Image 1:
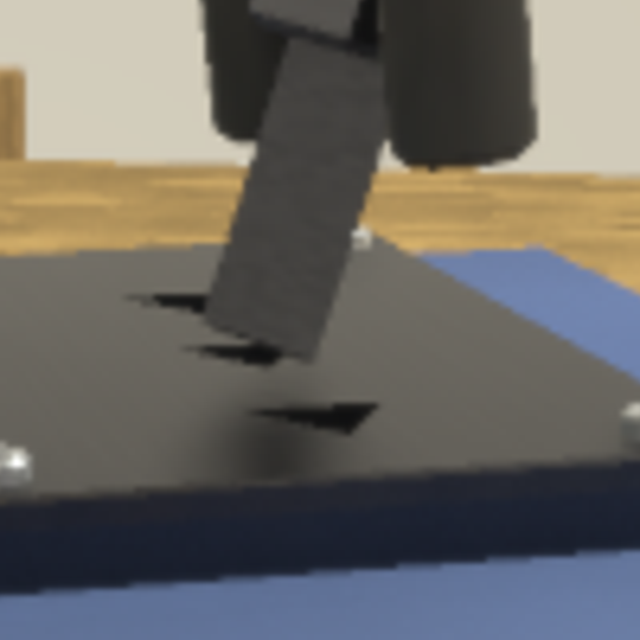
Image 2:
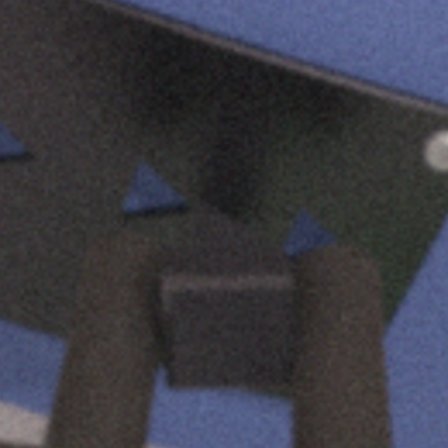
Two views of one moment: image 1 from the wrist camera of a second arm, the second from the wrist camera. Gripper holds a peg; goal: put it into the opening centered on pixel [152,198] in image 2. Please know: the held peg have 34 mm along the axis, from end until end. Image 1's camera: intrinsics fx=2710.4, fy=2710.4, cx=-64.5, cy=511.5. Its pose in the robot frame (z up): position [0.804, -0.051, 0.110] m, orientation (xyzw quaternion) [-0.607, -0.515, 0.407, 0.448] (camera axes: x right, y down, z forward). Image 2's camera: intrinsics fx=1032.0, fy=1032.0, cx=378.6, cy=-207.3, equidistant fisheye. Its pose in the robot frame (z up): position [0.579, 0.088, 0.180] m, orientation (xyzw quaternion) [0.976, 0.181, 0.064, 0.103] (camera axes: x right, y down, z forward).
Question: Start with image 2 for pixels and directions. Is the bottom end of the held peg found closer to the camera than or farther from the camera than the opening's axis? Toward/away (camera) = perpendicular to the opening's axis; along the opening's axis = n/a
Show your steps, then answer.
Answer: Image 2: tip at [217, 233], opening at [152, 198]
Image 1: tip at [272, 346], opening at [249, 352]
Let g be the gap along the axis, d the offset away from image 2's camera, and s the offset to the right in image 2
s ≈ 9.4 mm
In image 2 it looks 3.1 mm out along the axis: 0.59 g + 0.81 d - 0.04 s = 3.1
In image 1 it looks 0.5 mm out along the axis: 0.98 g - 0.09 d - 0.19 s = 0.5
Solving: g = 2.6 mm, d = 2.4 mm
Final answer: farther
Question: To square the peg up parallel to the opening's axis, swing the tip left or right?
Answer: right
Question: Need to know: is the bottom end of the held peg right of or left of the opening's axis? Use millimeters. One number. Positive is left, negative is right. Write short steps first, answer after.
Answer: Tip at [217, 233], opening at [152, 198]
Gap along the axis ≈ 2.6 mm
Pushed straight in, it lands at [218, 222]
Its miss has a component of 68.3 px right
Scale that way ≈ 7.27 px/mm
Offset = 68.3 / 7.27 = 9.4 mm
Final answer: -9.4
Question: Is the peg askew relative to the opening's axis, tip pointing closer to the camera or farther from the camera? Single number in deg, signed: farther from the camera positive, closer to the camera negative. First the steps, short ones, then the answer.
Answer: If it were straight, the peg would be seen about 37° from end-on
It's seen about 20° from end-on
Its rear end leans 37 - 20 = 17° closer to the camera, so its tip points farther from the camera
Final answer: +17
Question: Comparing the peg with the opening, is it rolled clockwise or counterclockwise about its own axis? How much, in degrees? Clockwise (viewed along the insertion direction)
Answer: counterclockwise, 18°
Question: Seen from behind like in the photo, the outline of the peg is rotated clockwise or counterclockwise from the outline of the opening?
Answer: counterclockwise
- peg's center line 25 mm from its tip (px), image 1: [370, 36]
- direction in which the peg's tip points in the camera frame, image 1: [-0.28, 0.94, 0.20]
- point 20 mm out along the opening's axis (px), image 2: [136, 290]
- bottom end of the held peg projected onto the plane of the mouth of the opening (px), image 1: [272, 378]
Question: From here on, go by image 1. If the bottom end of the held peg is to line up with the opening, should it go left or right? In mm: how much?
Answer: left, 1.8 mm
